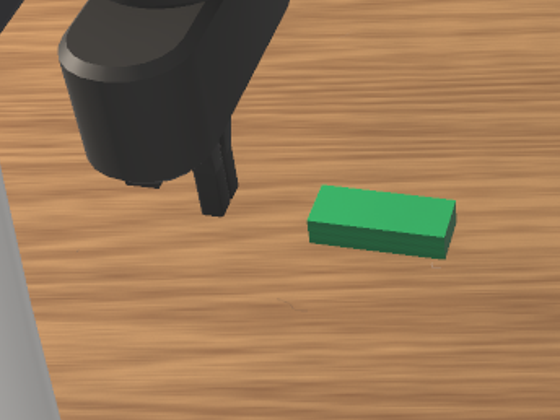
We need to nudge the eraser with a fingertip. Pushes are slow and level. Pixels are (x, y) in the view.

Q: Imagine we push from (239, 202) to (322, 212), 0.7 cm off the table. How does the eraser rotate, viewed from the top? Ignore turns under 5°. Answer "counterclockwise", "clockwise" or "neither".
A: neither
